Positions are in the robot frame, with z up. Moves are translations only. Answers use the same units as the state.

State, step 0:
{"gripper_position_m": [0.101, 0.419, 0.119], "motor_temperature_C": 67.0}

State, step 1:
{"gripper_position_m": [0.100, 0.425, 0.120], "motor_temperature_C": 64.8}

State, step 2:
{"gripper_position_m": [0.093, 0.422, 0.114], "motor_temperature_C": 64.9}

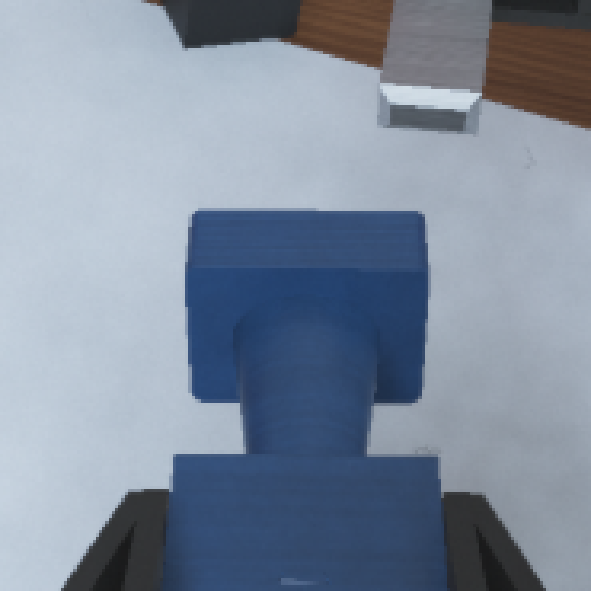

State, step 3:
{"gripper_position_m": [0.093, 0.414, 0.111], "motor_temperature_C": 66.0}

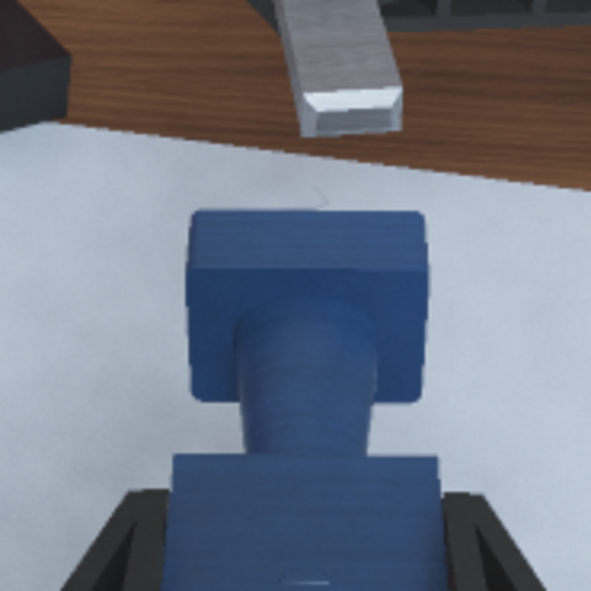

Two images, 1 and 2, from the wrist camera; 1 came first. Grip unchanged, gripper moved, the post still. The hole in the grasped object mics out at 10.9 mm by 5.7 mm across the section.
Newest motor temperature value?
66.0 C

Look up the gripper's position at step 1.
[0.100, 0.425, 0.120]
